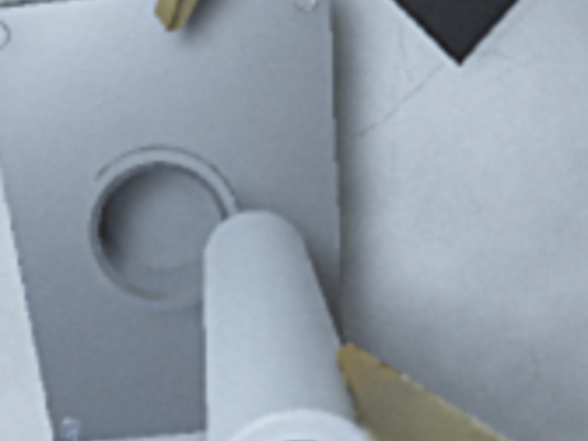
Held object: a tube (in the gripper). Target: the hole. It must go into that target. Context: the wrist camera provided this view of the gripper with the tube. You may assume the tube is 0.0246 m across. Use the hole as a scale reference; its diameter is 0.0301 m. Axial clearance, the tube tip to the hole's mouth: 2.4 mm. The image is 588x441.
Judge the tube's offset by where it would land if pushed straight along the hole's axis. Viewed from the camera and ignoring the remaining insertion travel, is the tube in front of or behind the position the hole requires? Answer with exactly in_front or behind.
behind
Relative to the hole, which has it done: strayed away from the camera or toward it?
away
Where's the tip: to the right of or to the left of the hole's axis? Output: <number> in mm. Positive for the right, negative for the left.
22.2
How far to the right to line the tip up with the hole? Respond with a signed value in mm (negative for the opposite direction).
-22.2
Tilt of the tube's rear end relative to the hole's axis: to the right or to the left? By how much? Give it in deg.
1° left
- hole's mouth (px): x=160, y=233
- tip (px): x=254, y=261
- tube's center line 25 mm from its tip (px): x=261, y=294
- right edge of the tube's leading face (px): x=305, y=257
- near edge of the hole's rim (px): x=153, y=170
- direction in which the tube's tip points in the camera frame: [0.01, -0.45, 0.89]
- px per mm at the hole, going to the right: 4.2
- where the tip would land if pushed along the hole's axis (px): x=254, y=258
